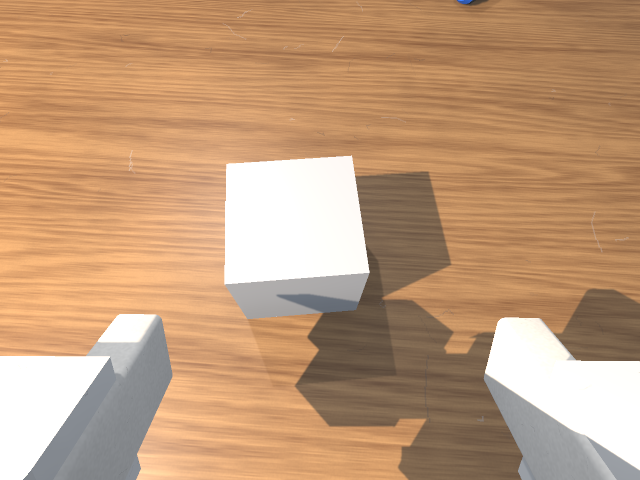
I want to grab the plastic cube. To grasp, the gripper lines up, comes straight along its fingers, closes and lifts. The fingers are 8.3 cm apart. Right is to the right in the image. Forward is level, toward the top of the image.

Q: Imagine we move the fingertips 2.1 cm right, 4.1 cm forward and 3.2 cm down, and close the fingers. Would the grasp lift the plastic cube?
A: No

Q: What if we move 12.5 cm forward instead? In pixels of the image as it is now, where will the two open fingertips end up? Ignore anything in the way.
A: (221, 21) and (432, 25)

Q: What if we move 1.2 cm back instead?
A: (159, 398) and (498, 400)

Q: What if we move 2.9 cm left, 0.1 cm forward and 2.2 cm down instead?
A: (100, 358) and (368, 360)

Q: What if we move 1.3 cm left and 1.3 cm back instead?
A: (103, 401) and (444, 404)
